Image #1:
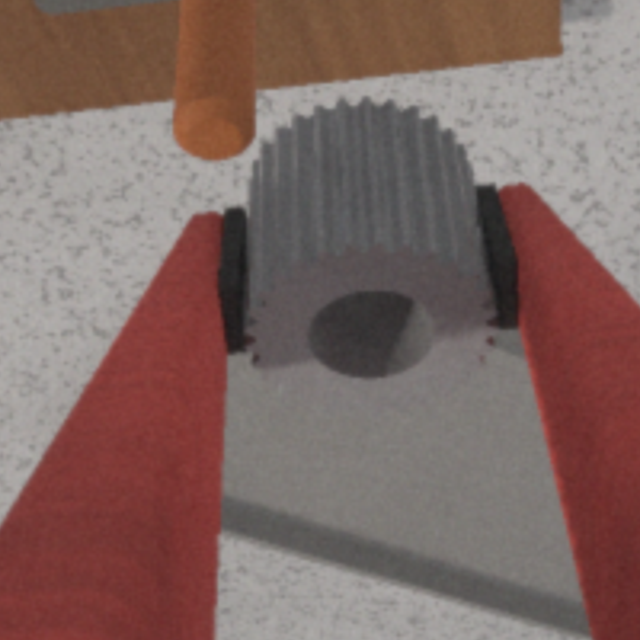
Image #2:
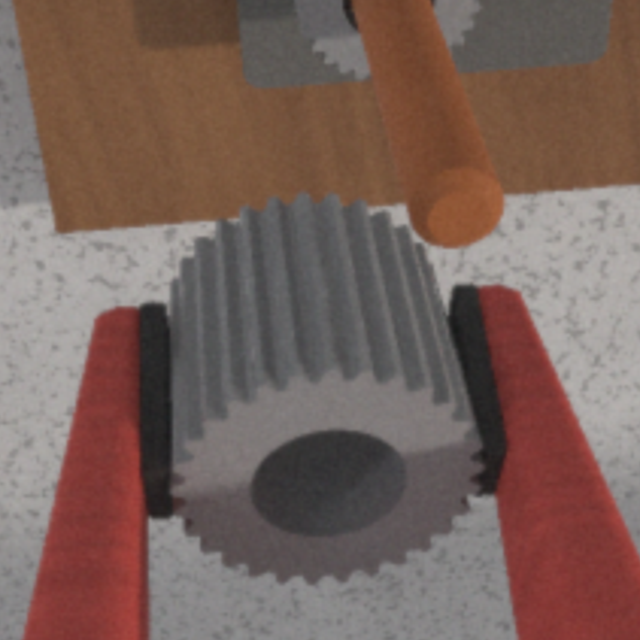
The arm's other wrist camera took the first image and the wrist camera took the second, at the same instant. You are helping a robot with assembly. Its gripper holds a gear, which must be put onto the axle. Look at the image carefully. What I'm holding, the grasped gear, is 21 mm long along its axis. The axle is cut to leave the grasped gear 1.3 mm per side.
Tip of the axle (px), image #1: (214, 139)
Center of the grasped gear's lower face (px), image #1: (360, 186)
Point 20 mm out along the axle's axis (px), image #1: (209, 272)
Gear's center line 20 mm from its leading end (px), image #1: (370, 326)
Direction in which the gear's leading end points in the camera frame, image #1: [-0.03, -0.62, 0.78]
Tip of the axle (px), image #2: (459, 218)
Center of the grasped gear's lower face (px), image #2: (303, 300)
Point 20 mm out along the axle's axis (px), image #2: (503, 356)
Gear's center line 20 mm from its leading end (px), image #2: (327, 473)
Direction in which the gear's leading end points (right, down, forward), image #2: [-0.11, -0.60, 0.79]
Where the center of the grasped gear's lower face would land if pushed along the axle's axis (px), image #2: (294, 234)
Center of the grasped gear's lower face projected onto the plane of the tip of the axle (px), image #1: (355, 122)
